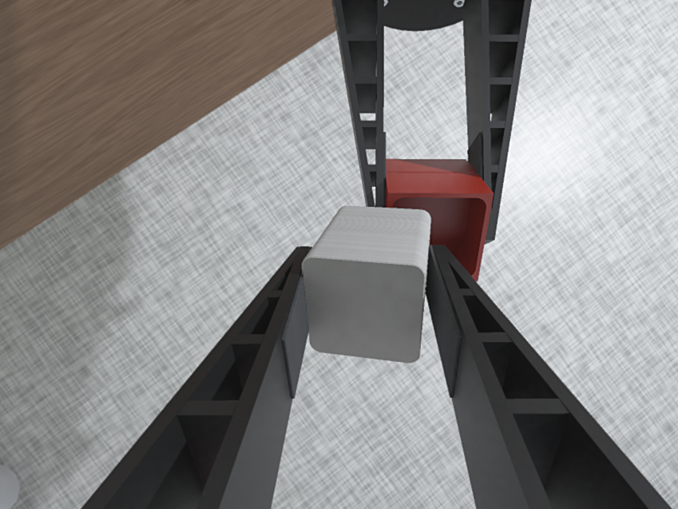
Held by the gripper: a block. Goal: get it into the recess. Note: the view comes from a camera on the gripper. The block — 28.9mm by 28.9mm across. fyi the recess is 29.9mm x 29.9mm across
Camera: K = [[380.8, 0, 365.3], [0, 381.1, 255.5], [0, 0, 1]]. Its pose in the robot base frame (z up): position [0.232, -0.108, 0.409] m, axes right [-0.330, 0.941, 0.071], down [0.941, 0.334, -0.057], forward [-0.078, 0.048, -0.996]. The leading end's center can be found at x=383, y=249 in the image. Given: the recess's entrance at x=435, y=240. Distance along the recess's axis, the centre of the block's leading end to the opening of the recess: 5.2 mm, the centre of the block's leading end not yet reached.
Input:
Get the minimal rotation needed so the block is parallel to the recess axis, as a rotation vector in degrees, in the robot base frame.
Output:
[-9, -1, 6]

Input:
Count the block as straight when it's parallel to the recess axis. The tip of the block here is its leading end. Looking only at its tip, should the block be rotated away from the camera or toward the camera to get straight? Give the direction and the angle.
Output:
Toward the camera, 4°

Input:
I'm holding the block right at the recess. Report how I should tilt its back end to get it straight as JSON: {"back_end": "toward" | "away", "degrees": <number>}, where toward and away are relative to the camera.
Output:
{"back_end": "away", "degrees": 4}

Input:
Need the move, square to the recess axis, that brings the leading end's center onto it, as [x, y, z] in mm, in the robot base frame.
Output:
[-6.5, 16.4, 1.8]

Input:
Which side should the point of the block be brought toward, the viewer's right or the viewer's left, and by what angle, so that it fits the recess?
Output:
The viewer's left, 9°

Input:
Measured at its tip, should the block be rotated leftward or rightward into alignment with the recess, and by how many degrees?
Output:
Leftward, 9°

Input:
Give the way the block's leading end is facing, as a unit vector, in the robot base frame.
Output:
[-0.56, 0.06, -0.83]

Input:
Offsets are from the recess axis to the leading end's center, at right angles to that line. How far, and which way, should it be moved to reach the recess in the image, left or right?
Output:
17.4 mm right

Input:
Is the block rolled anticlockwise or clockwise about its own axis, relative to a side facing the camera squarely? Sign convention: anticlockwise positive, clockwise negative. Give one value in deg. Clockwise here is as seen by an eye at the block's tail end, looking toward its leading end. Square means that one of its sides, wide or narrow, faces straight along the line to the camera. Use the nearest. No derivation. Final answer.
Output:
16
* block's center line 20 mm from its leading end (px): x=372, y=281
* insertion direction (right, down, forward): [0.01, -0.49, 0.87]
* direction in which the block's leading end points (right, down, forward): [0.18, -0.46, 0.87]
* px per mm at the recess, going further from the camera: 2.6
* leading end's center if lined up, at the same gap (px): x=438, y=247
